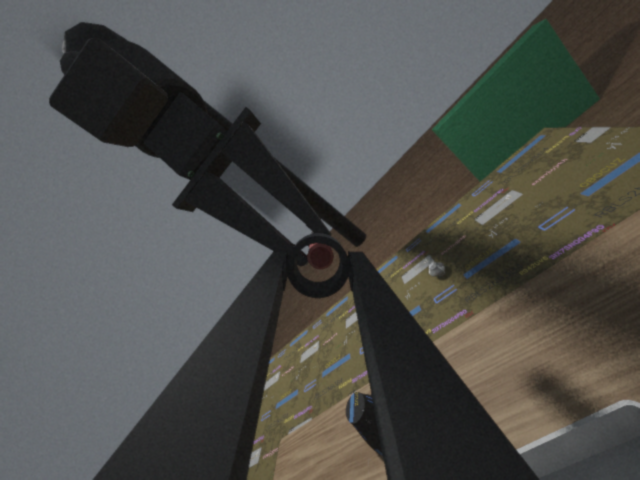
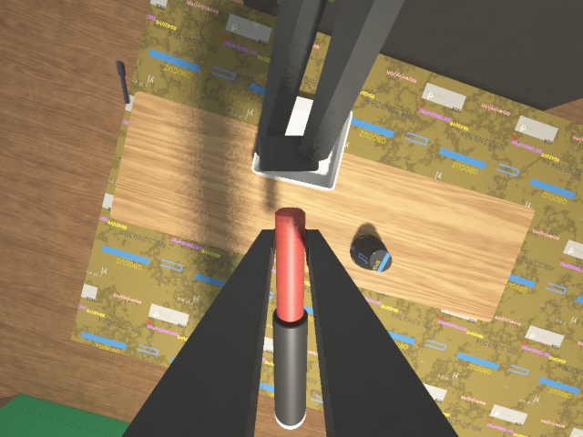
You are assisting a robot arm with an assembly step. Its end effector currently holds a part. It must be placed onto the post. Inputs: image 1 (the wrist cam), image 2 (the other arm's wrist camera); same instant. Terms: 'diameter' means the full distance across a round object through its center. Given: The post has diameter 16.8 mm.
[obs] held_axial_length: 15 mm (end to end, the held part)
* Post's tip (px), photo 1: (320, 257)
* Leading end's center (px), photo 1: (318, 260)
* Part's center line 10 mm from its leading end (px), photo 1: (318, 265)
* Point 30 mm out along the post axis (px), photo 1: (321, 268)
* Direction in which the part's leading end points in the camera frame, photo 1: [0.00, -0.11, 0.99]
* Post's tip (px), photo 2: (290, 209)
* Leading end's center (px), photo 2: (289, 170)
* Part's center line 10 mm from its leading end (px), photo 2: (289, 149)
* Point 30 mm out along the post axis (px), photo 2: (290, 151)
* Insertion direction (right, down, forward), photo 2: [0.00, 0.97, 0.24]
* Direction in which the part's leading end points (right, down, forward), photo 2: [0.00, 0.97, 0.24]
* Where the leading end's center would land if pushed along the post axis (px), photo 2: (289, 210)
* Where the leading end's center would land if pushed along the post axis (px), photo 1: (318, 253)
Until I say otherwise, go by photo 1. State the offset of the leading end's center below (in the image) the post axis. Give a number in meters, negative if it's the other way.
-0.0021
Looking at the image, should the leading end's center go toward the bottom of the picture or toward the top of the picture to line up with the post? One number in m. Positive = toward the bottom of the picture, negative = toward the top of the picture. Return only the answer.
0.0021
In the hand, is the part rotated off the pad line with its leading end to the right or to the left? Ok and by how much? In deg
0 degrees
